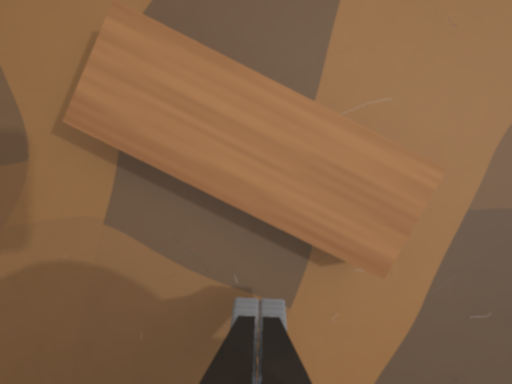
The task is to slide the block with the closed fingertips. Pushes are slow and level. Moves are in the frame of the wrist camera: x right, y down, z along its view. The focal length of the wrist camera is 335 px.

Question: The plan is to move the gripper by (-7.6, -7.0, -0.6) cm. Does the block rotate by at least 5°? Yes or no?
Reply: No
